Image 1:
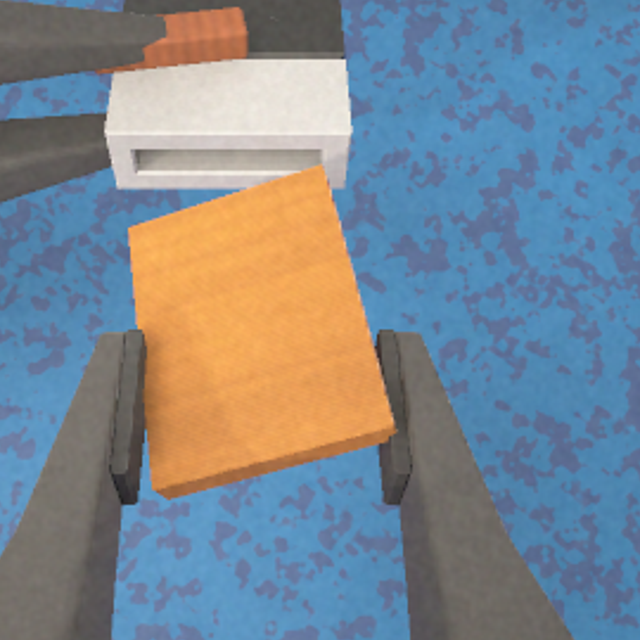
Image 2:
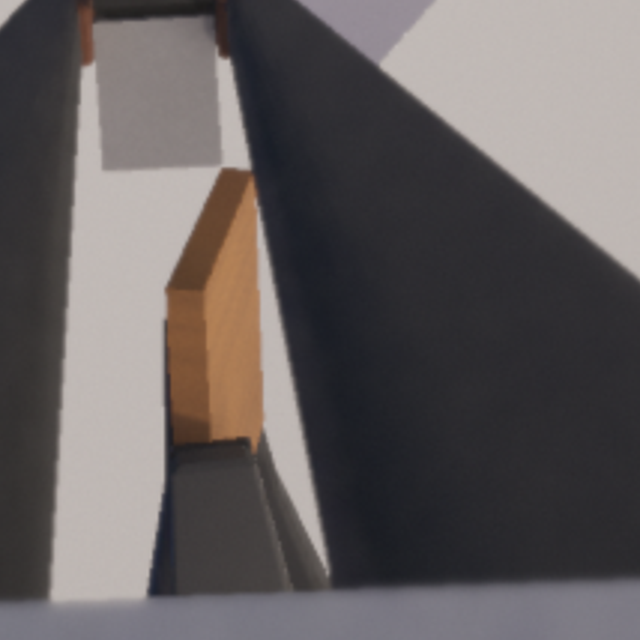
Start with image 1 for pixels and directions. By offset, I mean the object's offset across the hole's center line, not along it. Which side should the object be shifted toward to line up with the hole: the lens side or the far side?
the far side
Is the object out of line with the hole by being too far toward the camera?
Yes
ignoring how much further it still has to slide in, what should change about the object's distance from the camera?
make it farther
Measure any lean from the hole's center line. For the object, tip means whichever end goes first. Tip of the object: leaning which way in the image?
Left
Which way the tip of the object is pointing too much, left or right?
It points too much to the left.
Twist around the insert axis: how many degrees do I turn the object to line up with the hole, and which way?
17°, clockwise
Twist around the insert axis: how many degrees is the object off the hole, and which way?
17°, counterclockwise
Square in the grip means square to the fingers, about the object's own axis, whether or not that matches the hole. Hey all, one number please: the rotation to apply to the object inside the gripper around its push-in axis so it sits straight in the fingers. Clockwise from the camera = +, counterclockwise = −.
17°
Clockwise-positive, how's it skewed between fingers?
-17°
